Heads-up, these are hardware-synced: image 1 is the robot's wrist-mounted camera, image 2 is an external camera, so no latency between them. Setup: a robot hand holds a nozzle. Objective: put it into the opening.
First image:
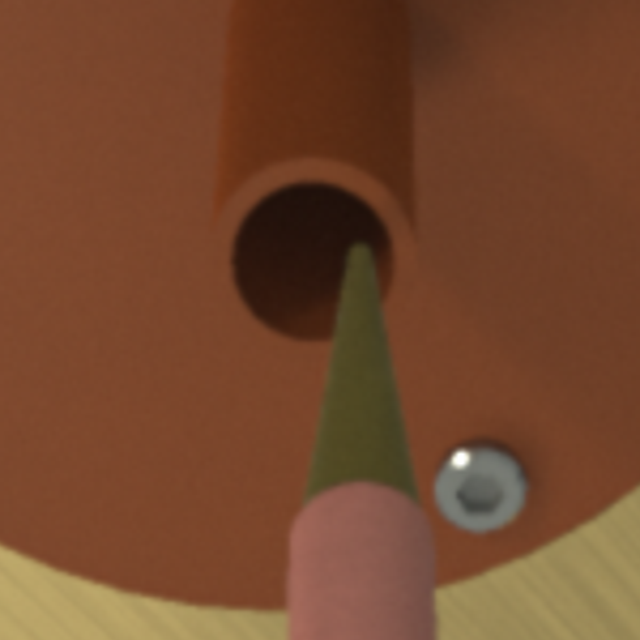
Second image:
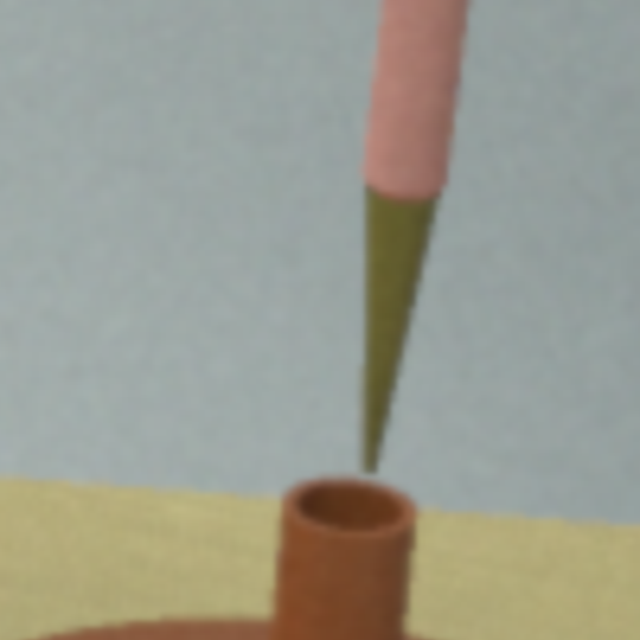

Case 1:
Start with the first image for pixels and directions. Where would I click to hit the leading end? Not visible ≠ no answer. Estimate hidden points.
(360, 255)
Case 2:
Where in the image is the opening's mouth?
(313, 263)
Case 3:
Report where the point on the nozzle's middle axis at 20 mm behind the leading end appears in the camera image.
(361, 469)
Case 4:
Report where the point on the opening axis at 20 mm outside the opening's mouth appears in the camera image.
(307, 462)
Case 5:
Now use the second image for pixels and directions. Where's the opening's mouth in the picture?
(349, 507)
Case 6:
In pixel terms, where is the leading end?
(369, 471)
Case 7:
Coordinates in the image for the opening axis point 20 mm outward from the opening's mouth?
(370, 284)
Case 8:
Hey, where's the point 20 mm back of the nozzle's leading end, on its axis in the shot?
(395, 251)
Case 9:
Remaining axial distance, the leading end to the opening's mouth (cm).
0.2 cm
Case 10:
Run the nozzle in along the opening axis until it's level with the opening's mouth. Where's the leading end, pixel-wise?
(366, 494)
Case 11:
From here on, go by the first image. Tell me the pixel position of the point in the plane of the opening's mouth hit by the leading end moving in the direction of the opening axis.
(360, 236)
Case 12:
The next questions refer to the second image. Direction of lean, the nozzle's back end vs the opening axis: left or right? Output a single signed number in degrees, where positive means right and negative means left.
+1
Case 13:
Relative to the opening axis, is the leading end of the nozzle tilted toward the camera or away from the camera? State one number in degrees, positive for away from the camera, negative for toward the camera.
+1
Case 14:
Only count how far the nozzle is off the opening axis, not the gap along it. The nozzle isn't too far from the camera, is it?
Yes, it is.
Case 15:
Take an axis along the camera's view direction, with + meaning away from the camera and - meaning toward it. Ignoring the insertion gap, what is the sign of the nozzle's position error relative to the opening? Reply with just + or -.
+
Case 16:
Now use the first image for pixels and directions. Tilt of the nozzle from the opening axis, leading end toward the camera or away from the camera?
Toward
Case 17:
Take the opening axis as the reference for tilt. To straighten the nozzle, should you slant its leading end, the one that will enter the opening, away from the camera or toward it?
away
